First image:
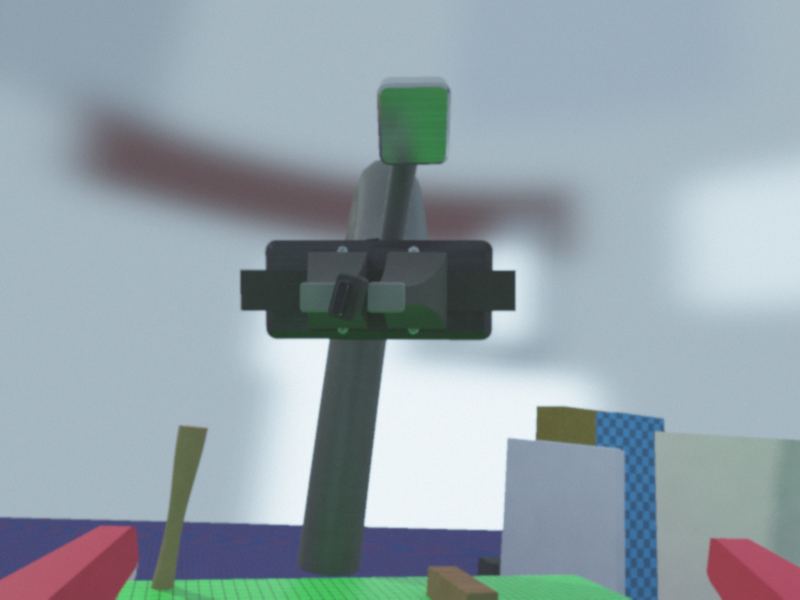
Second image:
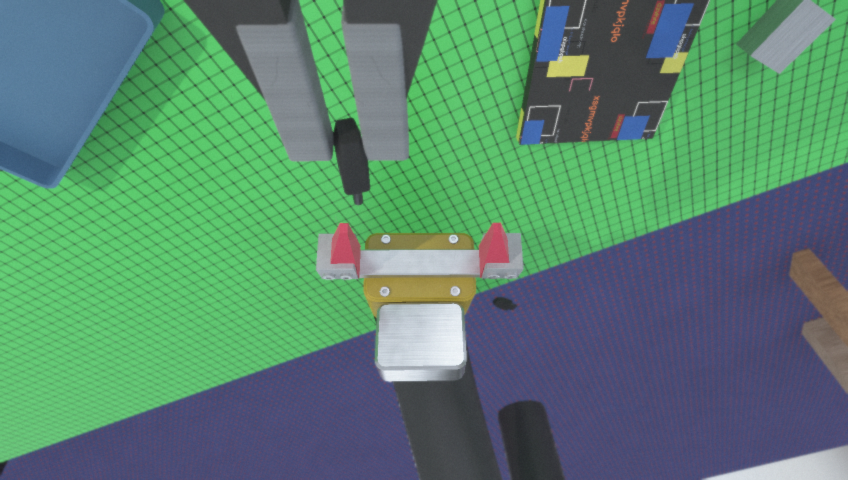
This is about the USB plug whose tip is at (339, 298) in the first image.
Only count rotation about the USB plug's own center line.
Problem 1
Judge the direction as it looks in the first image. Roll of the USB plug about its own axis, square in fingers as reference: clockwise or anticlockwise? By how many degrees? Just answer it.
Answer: 15° clockwise
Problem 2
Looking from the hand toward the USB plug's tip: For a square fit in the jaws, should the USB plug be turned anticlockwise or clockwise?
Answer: Clockwise
